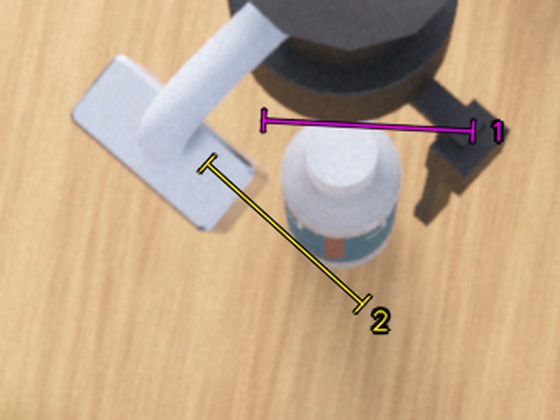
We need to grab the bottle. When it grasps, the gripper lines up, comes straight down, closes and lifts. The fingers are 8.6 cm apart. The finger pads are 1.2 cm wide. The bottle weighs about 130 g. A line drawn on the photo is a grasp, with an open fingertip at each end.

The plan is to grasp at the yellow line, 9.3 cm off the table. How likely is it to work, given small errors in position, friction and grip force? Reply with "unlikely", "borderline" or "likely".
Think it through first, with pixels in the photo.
Open fingertips: [207, 163] and [362, 303]
Way in: clear.
Between the pads: nothing. They close 1.4 cm to the side of it.
Answer: unlikely
